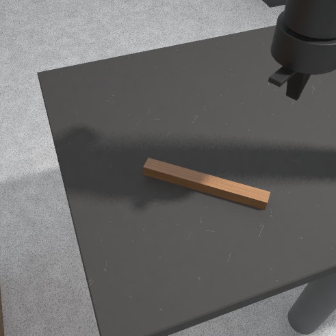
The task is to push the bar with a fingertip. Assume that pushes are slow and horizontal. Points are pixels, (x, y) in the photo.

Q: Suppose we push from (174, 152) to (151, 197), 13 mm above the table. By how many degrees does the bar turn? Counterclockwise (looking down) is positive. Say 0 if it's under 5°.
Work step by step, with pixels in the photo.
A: In the photo, it goes mostly down.
The center of mass is at (204, 183).
The push's line passes left of the center of mass.
Pushing down, left of the center of mass, turns it counterclockwise.
Answer: 34
